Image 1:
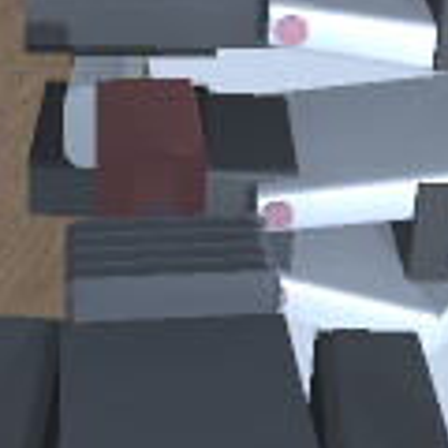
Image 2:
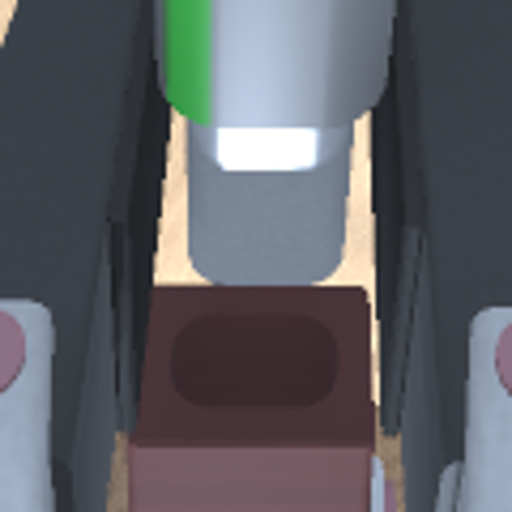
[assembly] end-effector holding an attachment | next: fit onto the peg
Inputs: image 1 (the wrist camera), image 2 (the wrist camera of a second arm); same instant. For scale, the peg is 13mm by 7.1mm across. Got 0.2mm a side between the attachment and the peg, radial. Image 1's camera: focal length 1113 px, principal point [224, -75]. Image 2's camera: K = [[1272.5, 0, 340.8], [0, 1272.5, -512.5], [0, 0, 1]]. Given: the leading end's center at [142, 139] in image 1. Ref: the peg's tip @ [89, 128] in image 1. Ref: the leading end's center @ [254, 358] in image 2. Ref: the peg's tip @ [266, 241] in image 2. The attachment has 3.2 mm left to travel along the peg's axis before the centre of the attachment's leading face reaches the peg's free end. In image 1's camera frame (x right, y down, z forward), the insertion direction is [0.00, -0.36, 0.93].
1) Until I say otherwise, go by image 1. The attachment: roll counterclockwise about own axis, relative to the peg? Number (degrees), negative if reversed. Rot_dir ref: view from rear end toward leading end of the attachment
0.0

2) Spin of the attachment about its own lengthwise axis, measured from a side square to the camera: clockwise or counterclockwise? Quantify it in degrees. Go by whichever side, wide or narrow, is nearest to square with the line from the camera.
clockwise, 6.1°

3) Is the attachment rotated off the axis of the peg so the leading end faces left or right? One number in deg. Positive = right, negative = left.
-7.1

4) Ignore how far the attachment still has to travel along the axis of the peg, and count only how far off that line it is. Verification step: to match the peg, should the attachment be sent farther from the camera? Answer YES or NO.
YES

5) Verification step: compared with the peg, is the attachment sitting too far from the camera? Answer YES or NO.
NO

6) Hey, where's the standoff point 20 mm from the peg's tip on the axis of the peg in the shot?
[70, 216]

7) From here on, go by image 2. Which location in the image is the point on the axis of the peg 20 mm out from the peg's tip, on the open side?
[261, 372]

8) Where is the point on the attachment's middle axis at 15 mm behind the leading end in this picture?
[250, 481]

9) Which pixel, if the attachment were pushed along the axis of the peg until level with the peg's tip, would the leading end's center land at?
[255, 336]

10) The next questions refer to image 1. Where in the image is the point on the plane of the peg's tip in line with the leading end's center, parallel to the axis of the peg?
[144, 126]

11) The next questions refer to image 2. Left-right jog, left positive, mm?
-1 mm

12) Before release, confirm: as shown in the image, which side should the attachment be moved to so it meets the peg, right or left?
Right
